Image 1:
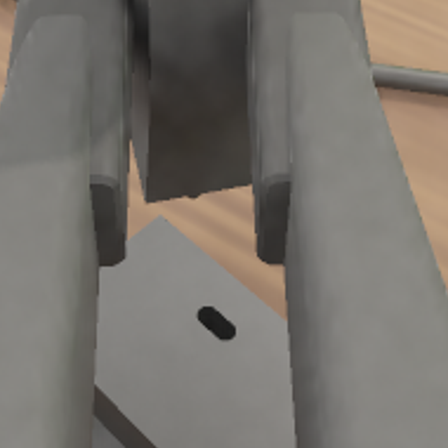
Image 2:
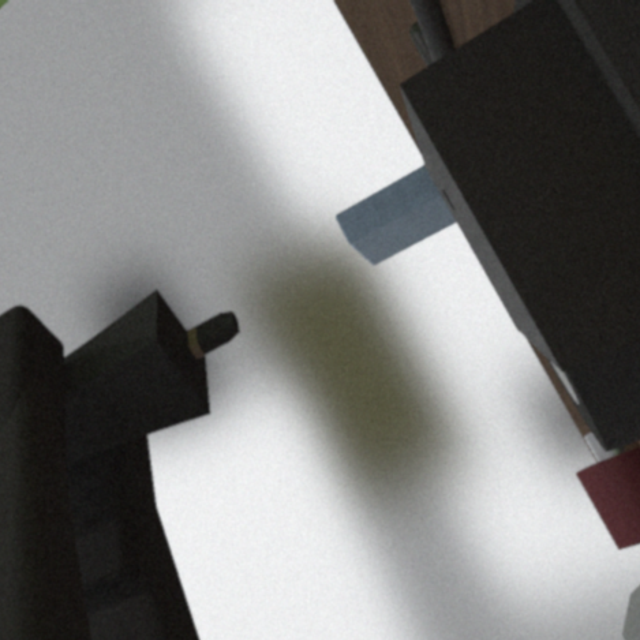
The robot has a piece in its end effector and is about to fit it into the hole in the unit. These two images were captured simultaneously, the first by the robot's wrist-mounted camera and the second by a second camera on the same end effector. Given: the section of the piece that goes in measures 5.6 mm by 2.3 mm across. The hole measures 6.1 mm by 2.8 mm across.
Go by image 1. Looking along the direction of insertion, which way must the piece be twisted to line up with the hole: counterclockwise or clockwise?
counterclockwise

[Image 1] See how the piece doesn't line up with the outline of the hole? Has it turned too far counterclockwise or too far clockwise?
clockwise

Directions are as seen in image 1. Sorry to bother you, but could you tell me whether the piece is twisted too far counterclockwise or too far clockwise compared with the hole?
Clockwise

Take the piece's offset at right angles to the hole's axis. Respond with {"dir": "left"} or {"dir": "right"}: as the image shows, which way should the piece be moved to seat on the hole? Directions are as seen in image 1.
{"dir": "right"}

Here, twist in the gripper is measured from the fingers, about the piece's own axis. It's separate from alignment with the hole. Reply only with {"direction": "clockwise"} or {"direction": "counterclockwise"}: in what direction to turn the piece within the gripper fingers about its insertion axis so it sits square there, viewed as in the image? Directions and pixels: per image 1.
{"direction": "clockwise"}

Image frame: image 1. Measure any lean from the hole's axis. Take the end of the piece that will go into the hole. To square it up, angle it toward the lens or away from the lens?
Toward the lens

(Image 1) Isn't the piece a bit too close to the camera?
No

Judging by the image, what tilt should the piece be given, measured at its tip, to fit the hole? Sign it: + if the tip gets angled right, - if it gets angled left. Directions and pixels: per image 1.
2.0°
